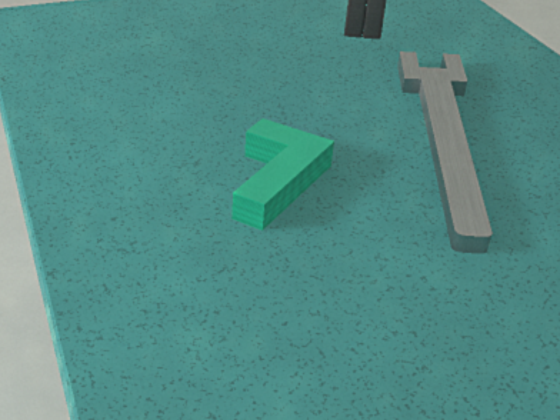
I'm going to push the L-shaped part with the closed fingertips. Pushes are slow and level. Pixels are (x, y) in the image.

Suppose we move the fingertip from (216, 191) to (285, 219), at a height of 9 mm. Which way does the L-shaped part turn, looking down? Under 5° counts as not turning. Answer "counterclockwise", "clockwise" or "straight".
counterclockwise
